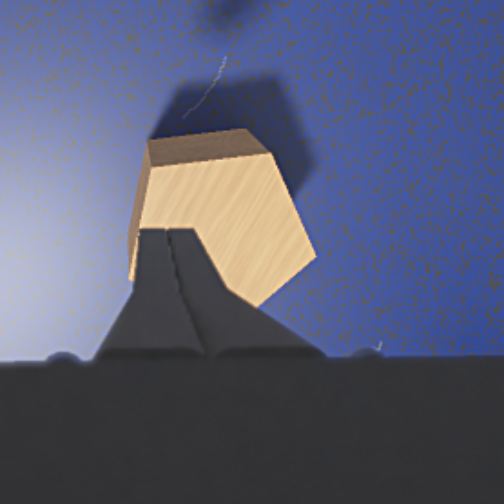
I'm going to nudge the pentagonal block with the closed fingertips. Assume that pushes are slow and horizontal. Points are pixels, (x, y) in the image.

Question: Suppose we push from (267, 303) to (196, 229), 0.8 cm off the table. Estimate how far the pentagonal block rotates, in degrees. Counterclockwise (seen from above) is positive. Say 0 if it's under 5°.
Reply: -29
